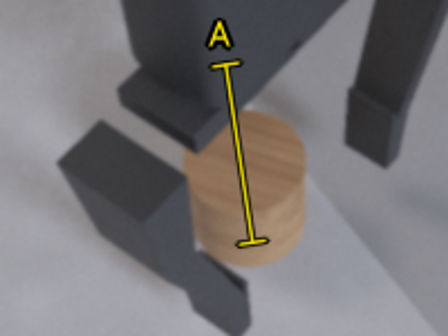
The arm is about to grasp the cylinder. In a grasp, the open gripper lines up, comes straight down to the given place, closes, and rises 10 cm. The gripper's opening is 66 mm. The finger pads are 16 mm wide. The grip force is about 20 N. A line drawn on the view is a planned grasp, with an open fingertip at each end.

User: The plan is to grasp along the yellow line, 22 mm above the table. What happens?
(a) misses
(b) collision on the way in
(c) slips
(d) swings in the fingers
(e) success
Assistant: e
